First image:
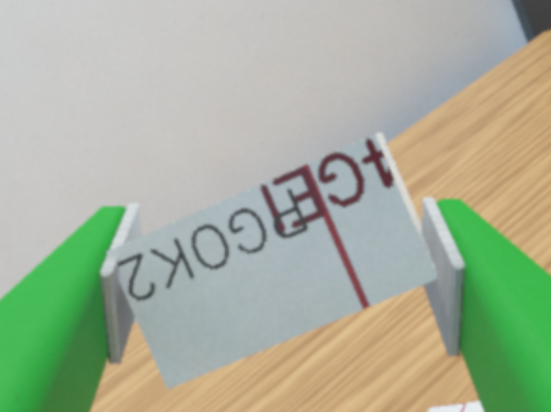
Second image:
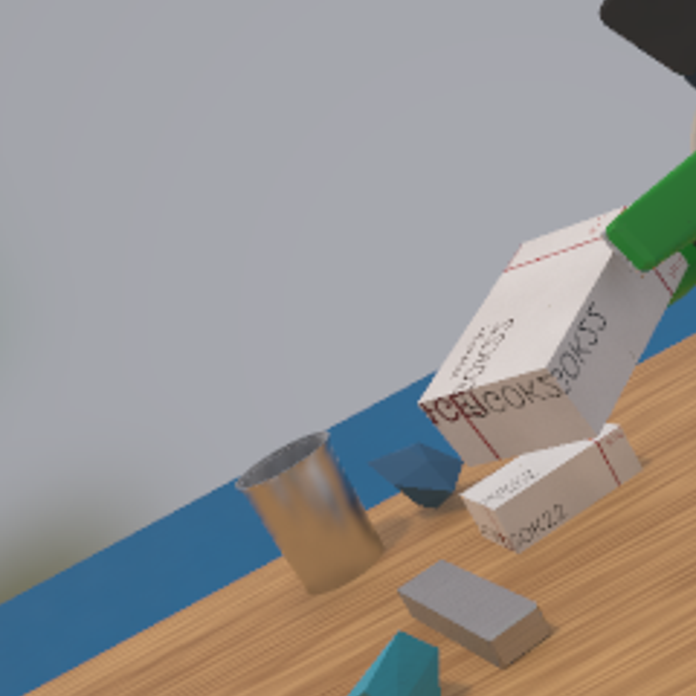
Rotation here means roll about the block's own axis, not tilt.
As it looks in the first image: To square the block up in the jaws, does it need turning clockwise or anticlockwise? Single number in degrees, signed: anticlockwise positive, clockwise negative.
-22.6
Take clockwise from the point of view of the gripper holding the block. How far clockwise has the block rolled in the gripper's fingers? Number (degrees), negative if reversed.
-22.6
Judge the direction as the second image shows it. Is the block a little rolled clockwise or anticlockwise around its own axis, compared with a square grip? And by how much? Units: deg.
22.6° clockwise
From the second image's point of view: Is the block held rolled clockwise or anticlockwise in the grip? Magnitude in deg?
22.6° clockwise
